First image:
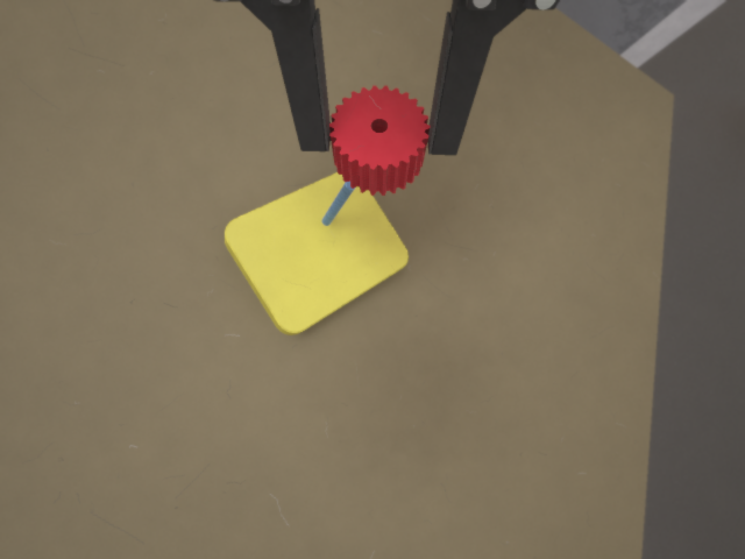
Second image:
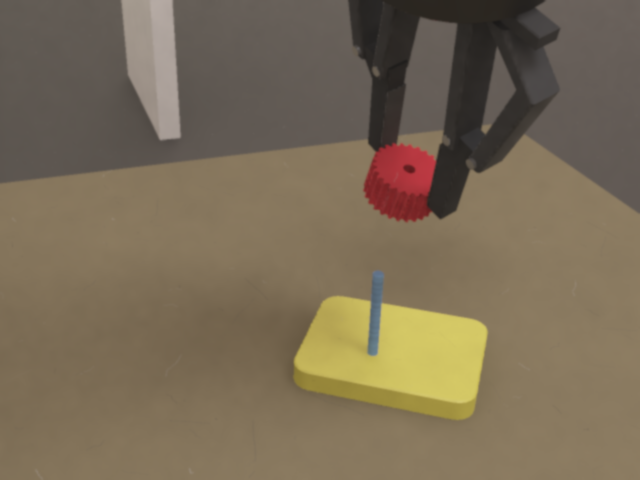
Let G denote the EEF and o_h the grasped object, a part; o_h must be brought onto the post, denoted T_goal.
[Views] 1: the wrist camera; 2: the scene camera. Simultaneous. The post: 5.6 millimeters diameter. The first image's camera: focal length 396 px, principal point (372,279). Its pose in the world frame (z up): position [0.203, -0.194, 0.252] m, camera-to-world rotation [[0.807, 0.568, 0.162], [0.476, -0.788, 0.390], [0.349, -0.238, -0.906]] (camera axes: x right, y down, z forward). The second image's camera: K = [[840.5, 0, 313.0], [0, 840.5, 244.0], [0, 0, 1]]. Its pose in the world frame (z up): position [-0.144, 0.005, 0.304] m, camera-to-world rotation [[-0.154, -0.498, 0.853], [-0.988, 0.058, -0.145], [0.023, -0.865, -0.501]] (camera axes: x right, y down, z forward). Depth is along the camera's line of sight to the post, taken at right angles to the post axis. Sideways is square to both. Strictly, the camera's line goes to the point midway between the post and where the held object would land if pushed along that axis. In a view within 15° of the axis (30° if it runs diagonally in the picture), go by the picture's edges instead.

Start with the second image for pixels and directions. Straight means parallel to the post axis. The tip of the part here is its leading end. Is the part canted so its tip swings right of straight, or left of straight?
Left
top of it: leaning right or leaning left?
right
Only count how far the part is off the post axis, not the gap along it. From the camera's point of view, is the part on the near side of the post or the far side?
The far side.
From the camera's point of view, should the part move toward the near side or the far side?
Toward the near side.
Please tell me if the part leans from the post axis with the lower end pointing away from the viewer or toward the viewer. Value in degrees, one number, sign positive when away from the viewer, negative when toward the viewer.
16
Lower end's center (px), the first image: (378,155)
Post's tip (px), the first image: (350,184)
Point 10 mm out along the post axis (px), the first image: (357,174)
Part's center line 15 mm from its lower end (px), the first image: (379,130)
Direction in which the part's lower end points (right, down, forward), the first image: [0.00, 0.30, 0.95]
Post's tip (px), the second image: (378,273)
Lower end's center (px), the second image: (398,195)
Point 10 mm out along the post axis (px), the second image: (379,255)
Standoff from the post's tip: 41 mm
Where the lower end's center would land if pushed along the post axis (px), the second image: (392,268)
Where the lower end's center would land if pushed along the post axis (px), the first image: (347,199)
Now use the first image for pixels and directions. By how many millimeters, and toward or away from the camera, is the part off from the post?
8 mm toward the camera.
